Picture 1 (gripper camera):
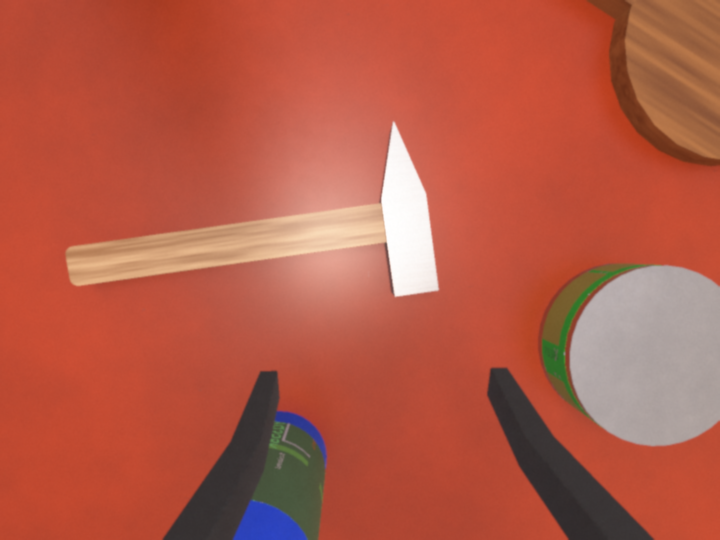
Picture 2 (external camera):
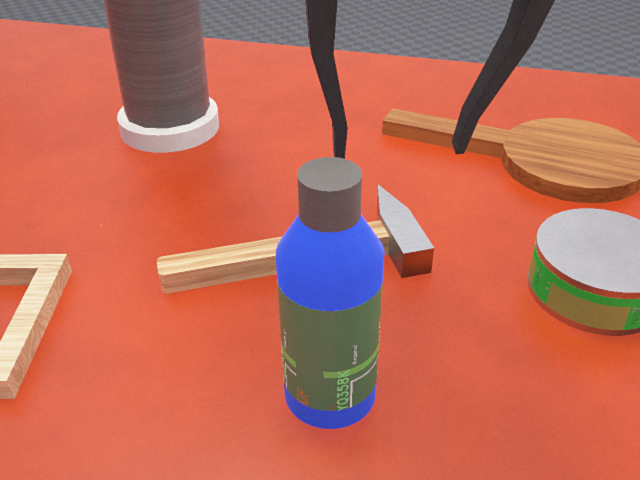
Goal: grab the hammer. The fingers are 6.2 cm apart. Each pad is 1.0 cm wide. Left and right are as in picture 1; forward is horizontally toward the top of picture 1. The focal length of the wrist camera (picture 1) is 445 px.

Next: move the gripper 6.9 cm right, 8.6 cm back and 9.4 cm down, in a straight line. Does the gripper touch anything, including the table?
No.

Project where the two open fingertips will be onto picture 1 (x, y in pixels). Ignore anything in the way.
(443, 493) and (562, 491)

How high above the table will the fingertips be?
1.4 cm
